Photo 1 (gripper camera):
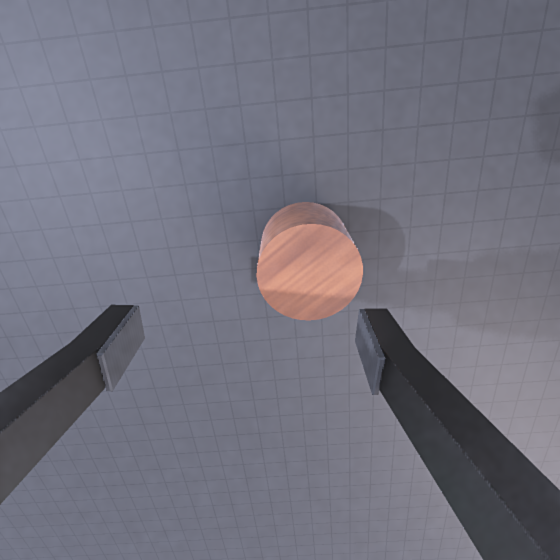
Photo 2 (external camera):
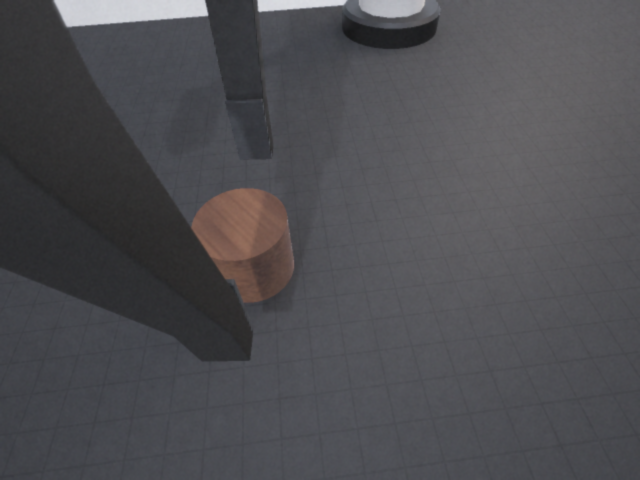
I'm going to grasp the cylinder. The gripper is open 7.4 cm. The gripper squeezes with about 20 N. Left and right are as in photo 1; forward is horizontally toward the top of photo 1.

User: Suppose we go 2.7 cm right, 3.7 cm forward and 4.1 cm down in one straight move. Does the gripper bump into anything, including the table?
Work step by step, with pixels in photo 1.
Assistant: Path of the gripper's tip: (249, 323) to (321, 191)
Height above the table: 5.5 cm to 1.4 cm
Nothing is in the way.
Answer: No.
